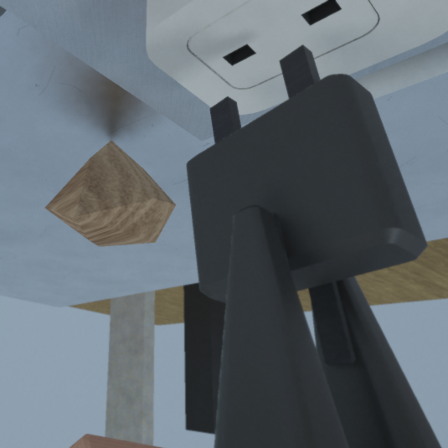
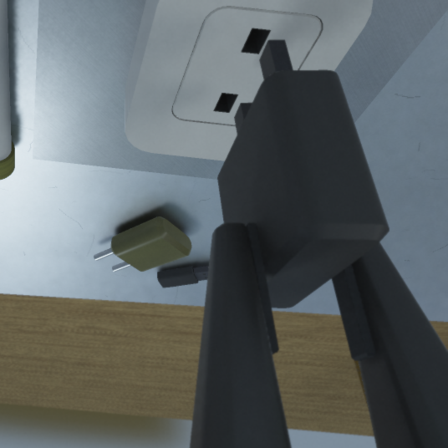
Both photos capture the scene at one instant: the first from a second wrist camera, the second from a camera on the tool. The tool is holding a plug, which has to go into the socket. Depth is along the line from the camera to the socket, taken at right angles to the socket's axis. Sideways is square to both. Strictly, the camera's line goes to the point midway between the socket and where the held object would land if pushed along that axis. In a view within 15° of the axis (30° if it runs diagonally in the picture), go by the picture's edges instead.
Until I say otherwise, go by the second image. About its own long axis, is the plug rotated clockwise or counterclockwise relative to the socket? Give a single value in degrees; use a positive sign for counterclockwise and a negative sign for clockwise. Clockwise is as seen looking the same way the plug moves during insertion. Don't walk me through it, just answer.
7
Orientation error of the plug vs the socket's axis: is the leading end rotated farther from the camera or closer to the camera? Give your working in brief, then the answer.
If it were straight, the plug would be seen about 40° from end-on
It's seen about 48° from end-on
Its tail end leans 48 - 40 = 8° farther from the camera, so its leading end points closer to the camera
Final answer: closer
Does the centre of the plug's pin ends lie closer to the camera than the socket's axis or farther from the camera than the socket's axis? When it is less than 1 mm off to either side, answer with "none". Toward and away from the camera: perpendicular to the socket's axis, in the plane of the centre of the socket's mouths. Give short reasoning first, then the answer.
The second image: leading end at [256, 81], socket at [239, 74]
The first image: leading end at [256, 81], socket at [277, 35]
Let g be the gap along the axis, d the offset away from the second image's camera, and s the offset to the right in the second image
s ≈ 3.8 mm
In the second image it looks 3.2 mm out along the axis: 0.63 g + 0.78 d - 0.02 s = 3.2
In the first image it looks 10.3 mm out along the axis: 0.76 g - 0.53 d - 0.38 s = 10.3
Solving: g = 11.8 mm, d = -5.3 mm
Final answer: closer
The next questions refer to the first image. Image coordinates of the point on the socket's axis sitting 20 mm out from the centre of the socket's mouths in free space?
[284, 96]
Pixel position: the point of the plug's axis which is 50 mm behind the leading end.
[292, 246]
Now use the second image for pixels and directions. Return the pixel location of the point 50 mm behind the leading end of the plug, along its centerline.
[292, 246]
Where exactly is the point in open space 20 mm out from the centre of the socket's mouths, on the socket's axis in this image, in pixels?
[249, 119]
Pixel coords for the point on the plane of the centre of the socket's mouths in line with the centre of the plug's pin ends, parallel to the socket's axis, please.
[249, 55]
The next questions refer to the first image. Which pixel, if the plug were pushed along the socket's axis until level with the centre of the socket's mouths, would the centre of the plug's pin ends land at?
[253, 46]
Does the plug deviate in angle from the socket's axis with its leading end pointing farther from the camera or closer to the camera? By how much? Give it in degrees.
farther, 5 degrees
